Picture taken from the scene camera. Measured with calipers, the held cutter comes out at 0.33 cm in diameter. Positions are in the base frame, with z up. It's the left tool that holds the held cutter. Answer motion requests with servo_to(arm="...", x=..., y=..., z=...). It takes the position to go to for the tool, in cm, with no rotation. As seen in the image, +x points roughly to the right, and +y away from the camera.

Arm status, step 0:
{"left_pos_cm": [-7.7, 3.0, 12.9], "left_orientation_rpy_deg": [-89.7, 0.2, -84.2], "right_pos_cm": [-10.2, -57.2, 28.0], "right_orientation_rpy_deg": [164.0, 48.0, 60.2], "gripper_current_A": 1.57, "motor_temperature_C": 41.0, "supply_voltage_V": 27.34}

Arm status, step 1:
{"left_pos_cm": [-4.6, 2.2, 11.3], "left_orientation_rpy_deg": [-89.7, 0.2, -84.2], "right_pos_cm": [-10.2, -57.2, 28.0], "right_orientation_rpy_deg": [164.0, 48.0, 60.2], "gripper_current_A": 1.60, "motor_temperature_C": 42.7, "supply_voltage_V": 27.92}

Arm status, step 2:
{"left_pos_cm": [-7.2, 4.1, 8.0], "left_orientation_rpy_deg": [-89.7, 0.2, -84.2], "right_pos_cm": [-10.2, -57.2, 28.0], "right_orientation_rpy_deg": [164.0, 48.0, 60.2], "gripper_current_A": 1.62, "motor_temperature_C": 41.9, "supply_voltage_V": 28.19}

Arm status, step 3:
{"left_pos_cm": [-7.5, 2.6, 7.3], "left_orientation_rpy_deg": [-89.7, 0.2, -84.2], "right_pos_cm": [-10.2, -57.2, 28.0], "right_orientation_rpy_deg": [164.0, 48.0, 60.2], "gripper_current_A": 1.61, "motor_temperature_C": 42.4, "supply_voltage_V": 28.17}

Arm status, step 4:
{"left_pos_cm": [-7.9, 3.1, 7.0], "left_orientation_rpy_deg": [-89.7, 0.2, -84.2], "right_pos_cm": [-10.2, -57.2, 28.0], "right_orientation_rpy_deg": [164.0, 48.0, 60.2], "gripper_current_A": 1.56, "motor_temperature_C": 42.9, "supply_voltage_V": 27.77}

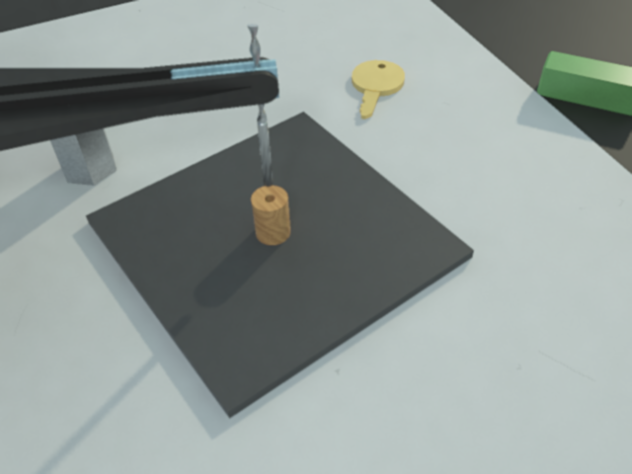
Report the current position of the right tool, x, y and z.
[-10.2, -57.2, 28.0]

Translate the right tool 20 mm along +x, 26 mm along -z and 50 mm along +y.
servo_to(arm="right", x=-8.2, y=-52.2, z=25.4)

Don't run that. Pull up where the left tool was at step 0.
[-7.7, 3.0, 12.9]
